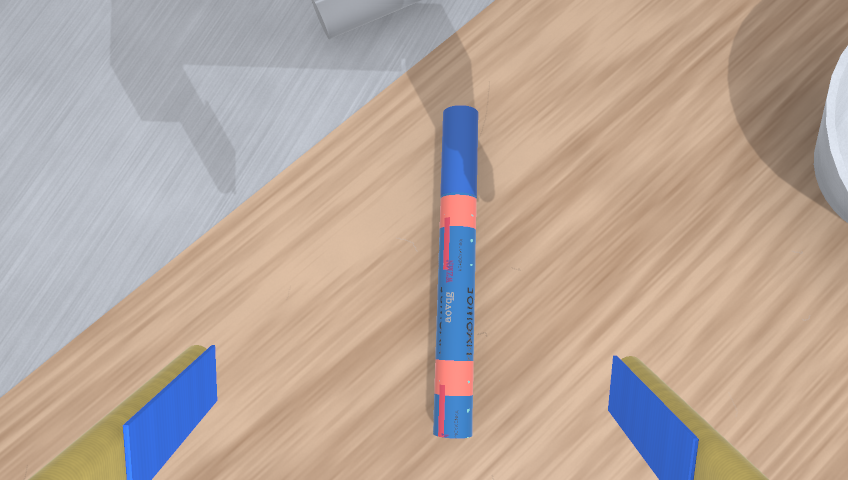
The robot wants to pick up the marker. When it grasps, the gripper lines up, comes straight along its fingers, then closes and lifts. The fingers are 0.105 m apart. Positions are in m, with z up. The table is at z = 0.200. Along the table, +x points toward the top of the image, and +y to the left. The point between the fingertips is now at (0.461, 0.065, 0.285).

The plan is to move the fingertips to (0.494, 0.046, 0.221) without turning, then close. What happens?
The fingers miss it, and close on air.

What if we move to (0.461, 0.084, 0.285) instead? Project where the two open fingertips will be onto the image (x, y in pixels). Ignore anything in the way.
(144, 372) and (539, 382)

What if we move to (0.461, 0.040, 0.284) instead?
(311, 372) and (699, 382)

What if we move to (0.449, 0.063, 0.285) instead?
(219, 423) and (619, 432)

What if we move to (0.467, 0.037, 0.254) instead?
(337, 348) and (654, 356)

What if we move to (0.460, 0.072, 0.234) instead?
(250, 365) and (535, 372)

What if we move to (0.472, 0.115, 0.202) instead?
(175, 332) and (419, 338)
